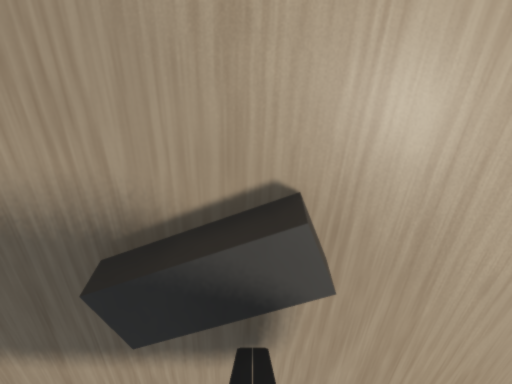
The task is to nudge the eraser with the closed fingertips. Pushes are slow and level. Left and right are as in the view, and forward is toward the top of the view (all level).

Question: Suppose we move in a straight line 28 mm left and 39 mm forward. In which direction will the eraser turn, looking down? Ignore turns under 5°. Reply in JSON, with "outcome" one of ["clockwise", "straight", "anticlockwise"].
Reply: {"outcome": "clockwise"}

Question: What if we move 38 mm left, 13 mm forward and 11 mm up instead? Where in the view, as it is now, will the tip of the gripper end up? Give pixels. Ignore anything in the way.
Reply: (121, 360)
